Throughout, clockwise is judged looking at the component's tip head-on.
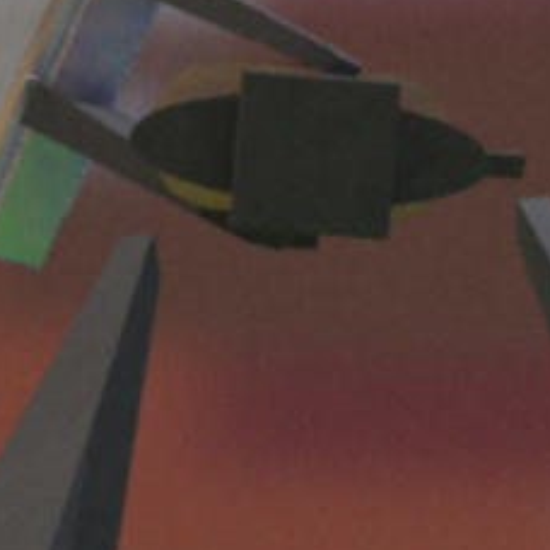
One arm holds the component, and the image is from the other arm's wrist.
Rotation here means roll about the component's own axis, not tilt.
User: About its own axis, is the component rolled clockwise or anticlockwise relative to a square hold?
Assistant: Anticlockwise
